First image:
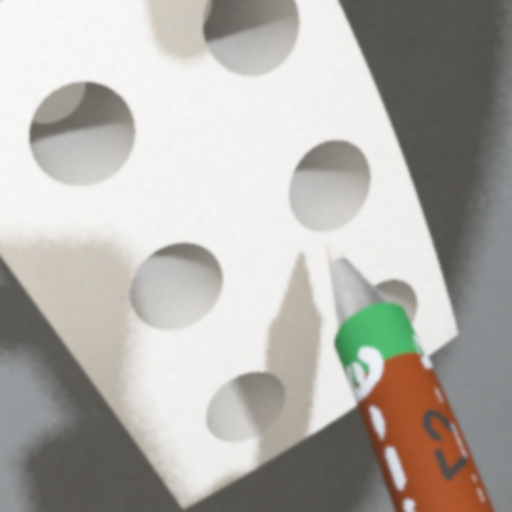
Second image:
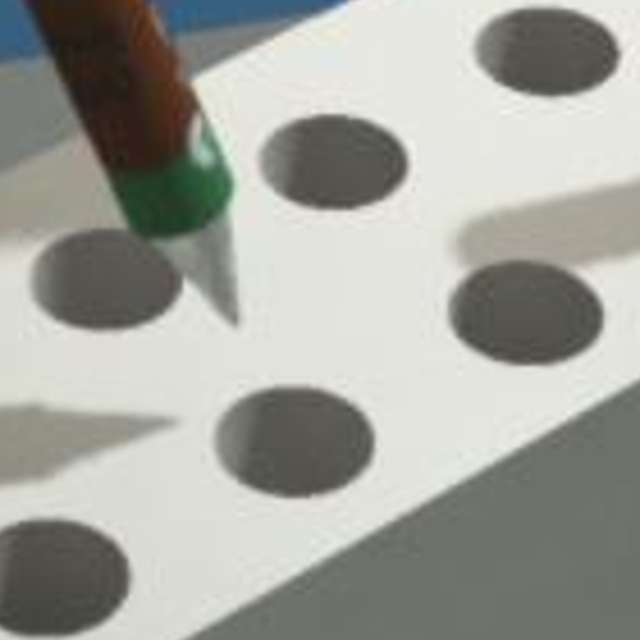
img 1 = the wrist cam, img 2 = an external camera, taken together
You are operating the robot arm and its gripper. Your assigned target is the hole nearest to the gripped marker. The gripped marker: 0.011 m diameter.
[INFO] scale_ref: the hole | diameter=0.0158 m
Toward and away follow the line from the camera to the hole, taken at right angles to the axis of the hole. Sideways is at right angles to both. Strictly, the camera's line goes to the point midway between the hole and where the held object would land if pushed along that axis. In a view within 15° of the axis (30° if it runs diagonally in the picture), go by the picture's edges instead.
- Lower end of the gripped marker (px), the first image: (329, 245)
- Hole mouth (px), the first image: (330, 186)
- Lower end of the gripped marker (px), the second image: (236, 324)
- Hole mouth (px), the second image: (294, 441)
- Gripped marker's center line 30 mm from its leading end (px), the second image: (132, 95)
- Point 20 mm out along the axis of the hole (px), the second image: (297, 286)
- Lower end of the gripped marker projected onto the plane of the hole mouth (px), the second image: (235, 407)
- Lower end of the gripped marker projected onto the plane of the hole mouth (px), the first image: (298, 218)

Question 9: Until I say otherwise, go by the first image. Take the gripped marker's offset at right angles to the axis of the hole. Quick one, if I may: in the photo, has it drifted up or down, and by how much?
Down, 7 mm

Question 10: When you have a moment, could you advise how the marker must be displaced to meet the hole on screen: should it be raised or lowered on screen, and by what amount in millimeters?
Raised, 7 mm

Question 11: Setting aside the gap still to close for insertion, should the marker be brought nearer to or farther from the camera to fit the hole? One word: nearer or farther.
farther

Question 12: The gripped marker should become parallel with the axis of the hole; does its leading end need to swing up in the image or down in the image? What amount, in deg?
Down, 17°

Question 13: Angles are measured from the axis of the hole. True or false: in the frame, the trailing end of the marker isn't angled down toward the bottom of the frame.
False
